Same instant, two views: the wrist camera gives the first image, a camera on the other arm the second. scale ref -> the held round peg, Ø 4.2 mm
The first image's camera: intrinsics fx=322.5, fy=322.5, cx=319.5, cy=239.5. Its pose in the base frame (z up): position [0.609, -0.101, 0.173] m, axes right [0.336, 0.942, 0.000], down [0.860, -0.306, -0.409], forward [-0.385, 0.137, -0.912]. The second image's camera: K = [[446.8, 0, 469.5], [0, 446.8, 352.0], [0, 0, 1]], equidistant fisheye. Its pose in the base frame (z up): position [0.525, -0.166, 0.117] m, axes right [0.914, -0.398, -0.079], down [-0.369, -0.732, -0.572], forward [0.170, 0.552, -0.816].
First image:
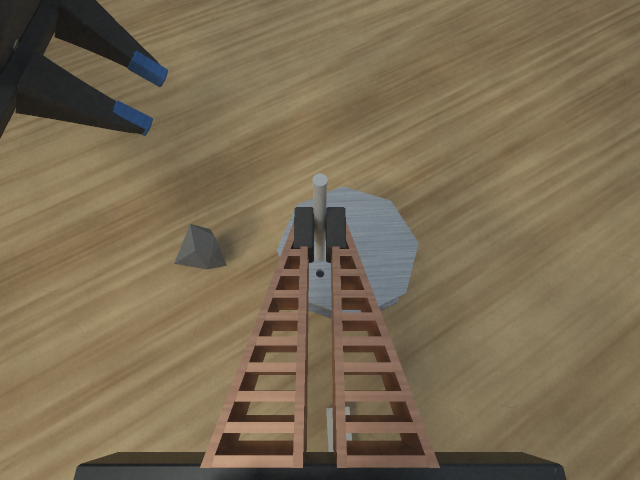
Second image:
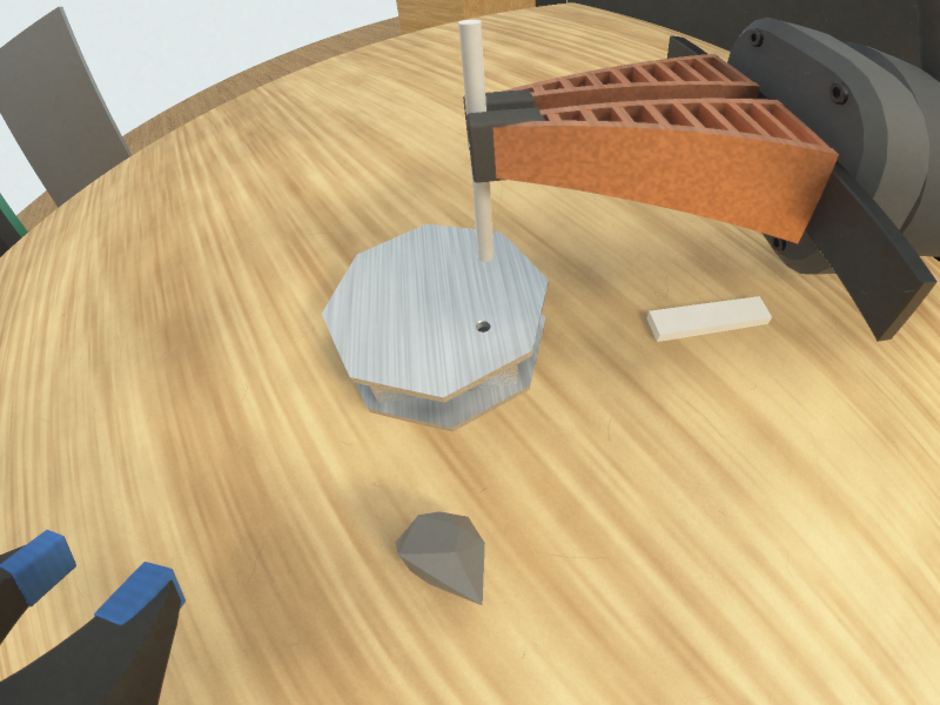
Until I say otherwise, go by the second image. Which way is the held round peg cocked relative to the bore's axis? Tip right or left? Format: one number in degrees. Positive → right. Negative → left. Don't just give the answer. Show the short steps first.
Tip at [485, 256]
50 mm back along its center line: [474, 79]
If it were straight, that would be at [471, 79]
The difference has a component of 2.7 px right
At about 5.0 px/mm, that's 2.7 / 5.0 = 0.5 mm
Its upper end leans asin(0.5 / 50) = 1° that way, so its tip points left
Final answer: -1
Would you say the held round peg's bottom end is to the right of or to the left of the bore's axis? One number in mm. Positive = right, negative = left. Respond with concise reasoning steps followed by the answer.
Tip at [485, 256], bore at [483, 326]
Gap along the axis ≈ 30.3 mm
Pushed straight in, it lands at [490, 325]
Its miss has a component of 7.3 px right
Scale that way ≈ 3.11 px/mm
Offset = 7.3 / 3.11 = 2.3 mm
Final answer: 2.3
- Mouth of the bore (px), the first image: [320, 273]
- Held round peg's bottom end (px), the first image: [319, 257]
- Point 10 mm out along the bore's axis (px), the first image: [320, 267]
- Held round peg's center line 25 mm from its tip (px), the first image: [319, 234]
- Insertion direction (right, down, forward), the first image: [0.00, 0.41, 0.91]
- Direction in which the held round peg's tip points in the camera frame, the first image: [0.00, 0.40, 0.92]
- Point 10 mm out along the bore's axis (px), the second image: [481, 306]
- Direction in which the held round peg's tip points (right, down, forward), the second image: [0.07, 0.57, 0.82]
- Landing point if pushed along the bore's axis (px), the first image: [319, 277]
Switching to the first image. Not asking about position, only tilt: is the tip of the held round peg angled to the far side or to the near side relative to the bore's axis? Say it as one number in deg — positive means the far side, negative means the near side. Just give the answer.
1
